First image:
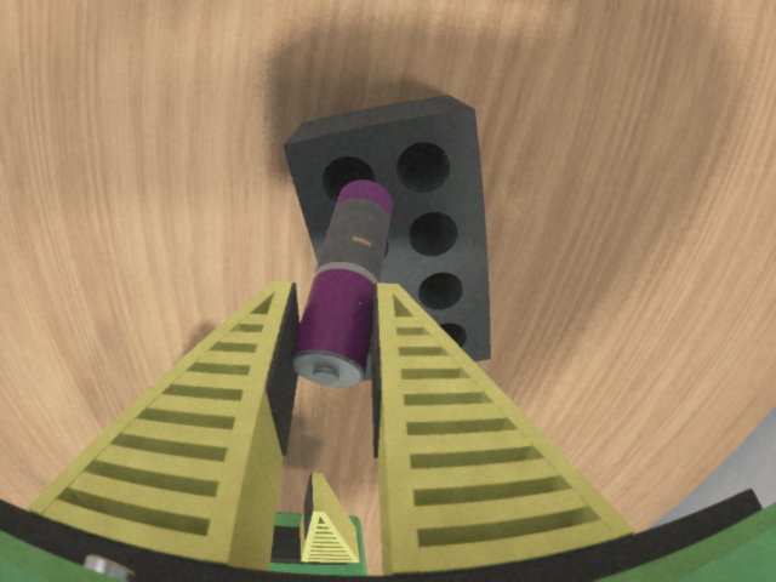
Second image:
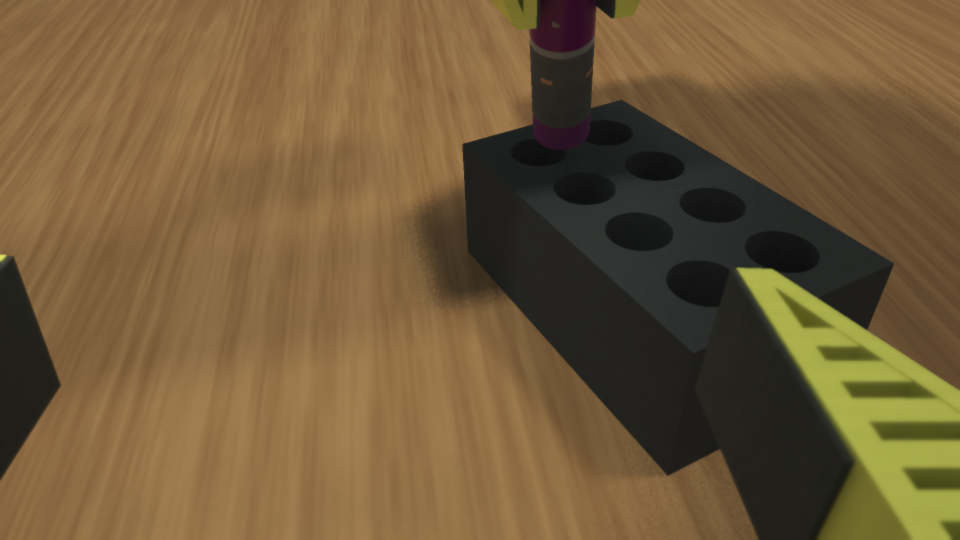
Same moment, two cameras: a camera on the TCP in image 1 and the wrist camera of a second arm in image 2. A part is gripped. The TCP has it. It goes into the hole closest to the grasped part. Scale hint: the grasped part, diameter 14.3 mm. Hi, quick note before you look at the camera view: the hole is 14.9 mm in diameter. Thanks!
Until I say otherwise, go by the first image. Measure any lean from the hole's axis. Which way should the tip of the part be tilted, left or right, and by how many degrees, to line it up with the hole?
Left, 7.1 degrees
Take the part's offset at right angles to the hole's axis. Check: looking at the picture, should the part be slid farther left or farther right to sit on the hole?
Farther left
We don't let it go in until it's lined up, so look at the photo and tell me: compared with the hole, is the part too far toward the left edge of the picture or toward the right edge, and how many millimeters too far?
Toward the right edge, 5.0 mm
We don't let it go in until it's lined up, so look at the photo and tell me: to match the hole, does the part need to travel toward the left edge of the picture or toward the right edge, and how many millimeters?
Toward the left edge, 5.0 mm
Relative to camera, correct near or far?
Near
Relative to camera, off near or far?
Far
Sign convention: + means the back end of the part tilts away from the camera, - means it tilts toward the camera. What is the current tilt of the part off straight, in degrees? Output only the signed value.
+18.0
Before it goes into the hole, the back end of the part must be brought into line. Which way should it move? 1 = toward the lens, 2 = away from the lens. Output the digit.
1
